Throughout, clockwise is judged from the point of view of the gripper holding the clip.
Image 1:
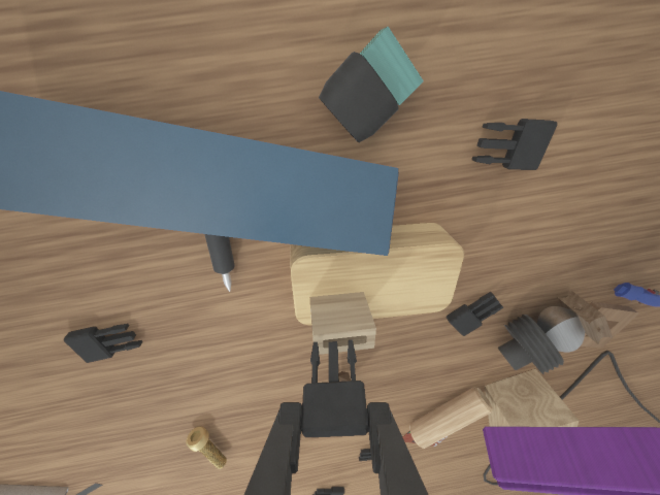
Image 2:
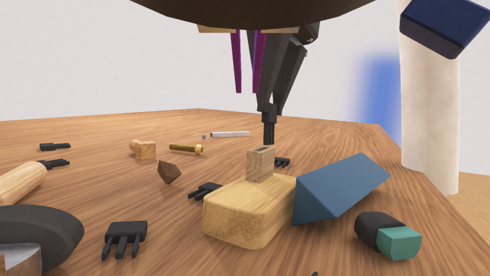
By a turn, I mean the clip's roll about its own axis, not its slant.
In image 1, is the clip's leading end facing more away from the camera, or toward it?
away
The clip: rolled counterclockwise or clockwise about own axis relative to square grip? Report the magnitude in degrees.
counterclockwise, 5 degrees
